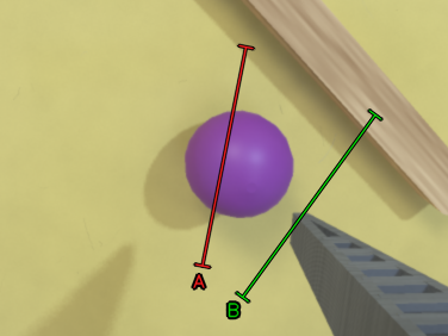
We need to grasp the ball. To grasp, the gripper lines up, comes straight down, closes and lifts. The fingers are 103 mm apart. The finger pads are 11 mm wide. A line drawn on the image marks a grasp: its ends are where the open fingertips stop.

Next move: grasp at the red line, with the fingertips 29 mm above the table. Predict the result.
It's held firmly, and lifts cleanly.
